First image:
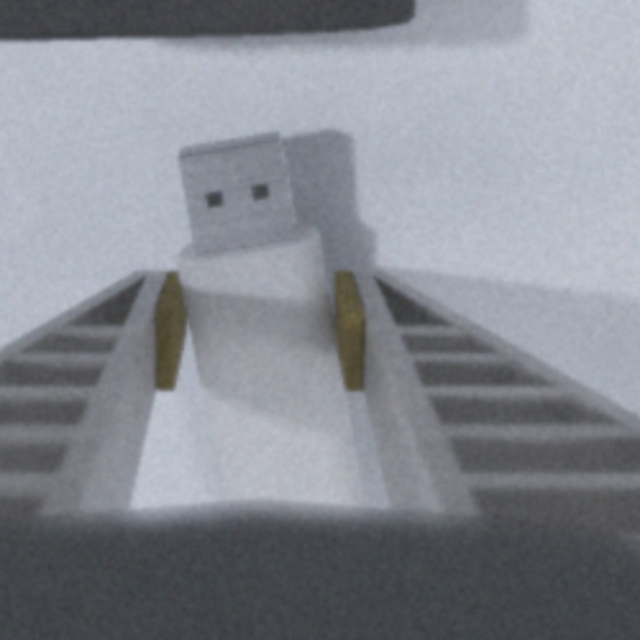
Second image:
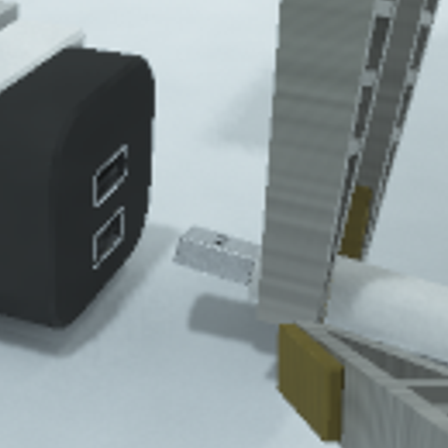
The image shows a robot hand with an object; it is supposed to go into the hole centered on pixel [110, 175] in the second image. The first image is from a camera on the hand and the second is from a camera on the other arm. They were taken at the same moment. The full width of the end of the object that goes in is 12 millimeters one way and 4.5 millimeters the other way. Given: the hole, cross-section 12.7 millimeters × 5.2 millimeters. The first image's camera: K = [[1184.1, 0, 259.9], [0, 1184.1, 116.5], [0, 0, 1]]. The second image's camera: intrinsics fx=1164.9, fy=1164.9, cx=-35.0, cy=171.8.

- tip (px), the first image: (229, 143)
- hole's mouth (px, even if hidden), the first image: (201, 32)
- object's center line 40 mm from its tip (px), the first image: (286, 458)
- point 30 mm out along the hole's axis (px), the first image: (212, 309)
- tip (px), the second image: (182, 243)
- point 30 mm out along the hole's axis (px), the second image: (295, 211)
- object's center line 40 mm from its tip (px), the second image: (440, 321)
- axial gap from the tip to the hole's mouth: 0.013 m
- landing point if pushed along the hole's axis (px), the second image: (107, 227)
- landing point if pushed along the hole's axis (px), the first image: (224, 29)

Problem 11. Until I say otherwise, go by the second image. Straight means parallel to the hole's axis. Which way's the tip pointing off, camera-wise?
Toward the camera.

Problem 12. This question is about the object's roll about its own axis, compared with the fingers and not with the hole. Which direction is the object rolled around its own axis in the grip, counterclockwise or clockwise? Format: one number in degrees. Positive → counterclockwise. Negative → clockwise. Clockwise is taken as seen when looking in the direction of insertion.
-1

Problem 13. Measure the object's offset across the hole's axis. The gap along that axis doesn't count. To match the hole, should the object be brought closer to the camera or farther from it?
Closer

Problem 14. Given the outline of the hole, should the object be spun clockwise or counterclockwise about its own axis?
counterclockwise

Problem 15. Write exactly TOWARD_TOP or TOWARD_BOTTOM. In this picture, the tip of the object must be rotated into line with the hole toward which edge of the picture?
TOWARD_BOTTOM

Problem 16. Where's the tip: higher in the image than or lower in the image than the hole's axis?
lower

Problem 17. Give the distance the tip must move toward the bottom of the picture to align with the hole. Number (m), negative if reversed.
-0.008
